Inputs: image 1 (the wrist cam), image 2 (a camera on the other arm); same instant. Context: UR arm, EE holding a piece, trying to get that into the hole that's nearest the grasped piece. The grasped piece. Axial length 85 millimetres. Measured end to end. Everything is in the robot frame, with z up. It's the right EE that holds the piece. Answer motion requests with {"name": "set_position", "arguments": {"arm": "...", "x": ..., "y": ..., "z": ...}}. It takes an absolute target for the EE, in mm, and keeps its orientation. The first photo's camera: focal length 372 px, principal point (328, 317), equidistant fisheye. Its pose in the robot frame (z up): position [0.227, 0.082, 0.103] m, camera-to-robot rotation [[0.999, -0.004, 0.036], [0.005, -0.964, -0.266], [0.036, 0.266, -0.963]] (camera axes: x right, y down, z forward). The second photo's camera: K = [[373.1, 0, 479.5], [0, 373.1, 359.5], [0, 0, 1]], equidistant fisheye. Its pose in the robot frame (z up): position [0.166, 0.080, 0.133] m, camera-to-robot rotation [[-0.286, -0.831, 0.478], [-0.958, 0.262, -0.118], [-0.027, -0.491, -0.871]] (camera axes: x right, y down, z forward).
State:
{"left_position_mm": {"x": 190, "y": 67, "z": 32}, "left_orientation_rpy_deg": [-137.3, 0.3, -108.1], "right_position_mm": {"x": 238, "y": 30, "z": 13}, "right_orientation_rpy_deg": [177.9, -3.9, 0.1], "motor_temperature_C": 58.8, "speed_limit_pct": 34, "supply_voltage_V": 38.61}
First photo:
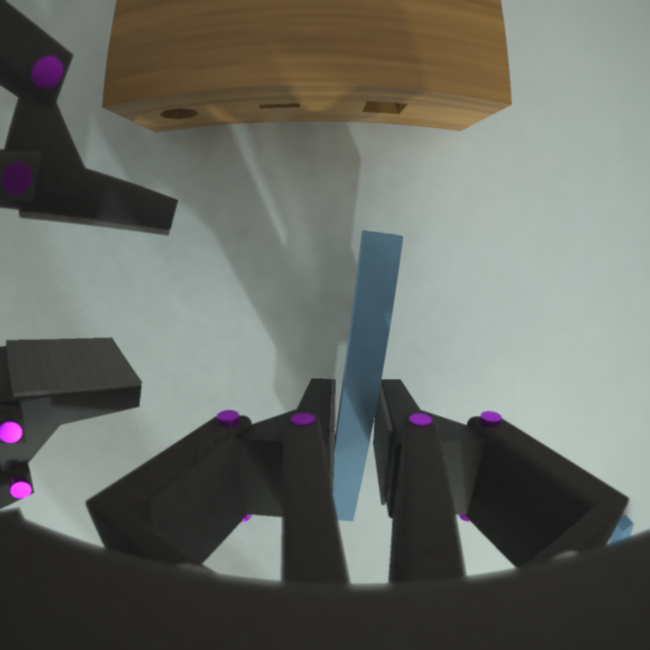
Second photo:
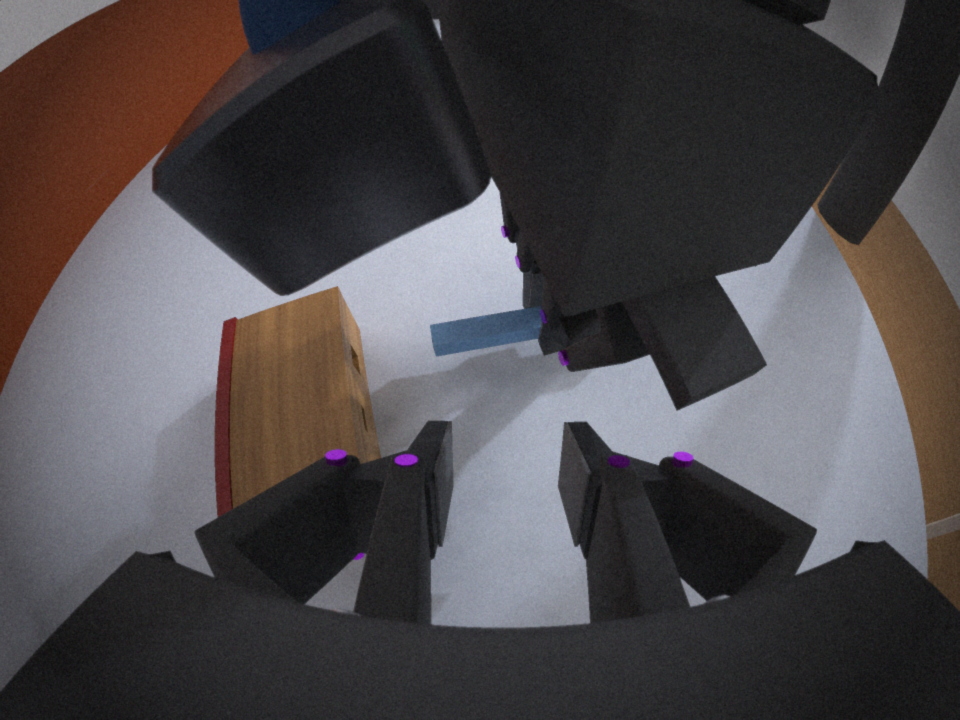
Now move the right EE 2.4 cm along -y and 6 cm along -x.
{"name": "set_position", "arguments": {"arm": "right", "x": 178, "y": 6, "z": 13}}
